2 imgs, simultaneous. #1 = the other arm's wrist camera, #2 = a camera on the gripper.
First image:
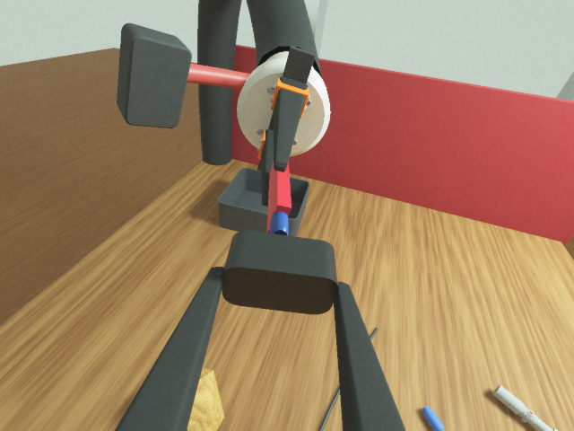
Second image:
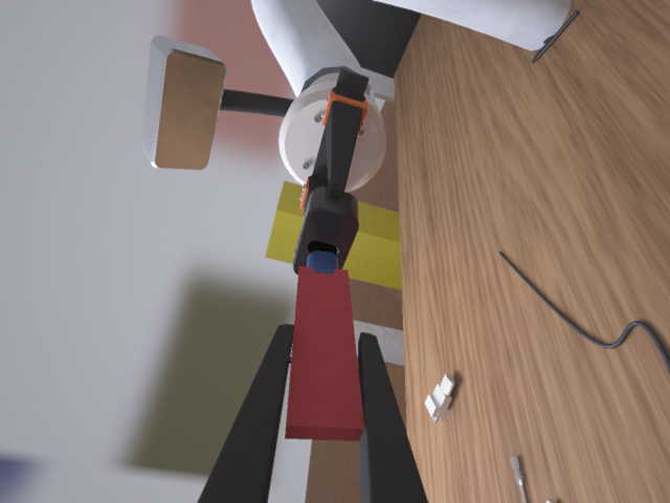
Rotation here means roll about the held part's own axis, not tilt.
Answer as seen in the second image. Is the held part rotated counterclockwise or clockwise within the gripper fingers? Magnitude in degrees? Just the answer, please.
0°
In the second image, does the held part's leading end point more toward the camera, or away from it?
Away
